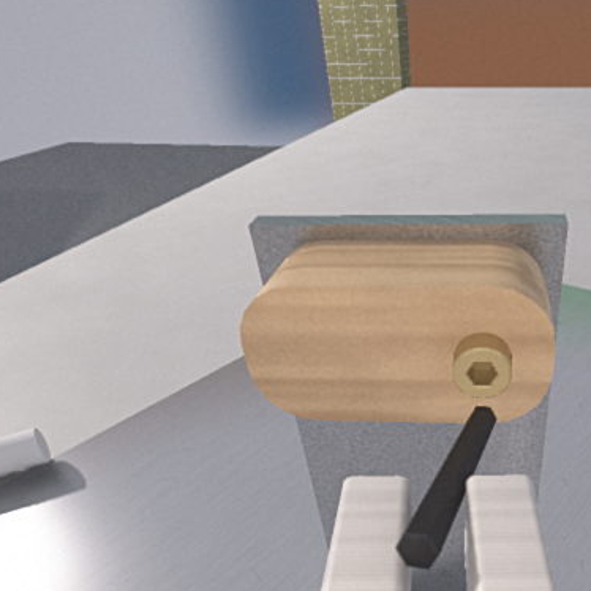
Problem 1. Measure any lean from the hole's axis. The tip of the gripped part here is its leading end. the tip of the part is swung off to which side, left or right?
right
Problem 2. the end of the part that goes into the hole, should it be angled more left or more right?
left
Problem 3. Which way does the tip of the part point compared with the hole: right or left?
Right
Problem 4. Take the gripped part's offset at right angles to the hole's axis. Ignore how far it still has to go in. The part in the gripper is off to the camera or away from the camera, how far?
Away from the camera, 3 mm.
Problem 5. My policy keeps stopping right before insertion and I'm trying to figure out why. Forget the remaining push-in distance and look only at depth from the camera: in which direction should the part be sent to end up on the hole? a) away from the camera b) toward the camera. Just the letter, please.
b
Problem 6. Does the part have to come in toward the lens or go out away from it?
in
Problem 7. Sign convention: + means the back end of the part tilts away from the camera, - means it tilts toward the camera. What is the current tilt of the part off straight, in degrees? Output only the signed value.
-16.7
